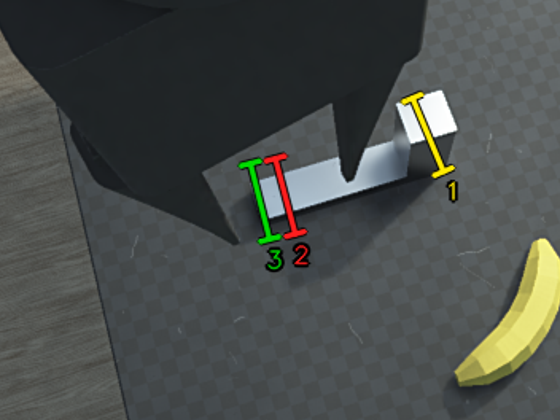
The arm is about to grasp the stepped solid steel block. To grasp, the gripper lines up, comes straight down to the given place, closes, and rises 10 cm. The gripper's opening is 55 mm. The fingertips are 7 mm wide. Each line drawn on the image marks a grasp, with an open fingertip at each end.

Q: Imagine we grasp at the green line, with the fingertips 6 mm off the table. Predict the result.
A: It swings in the fingers, since they grip too far from its center of mass.
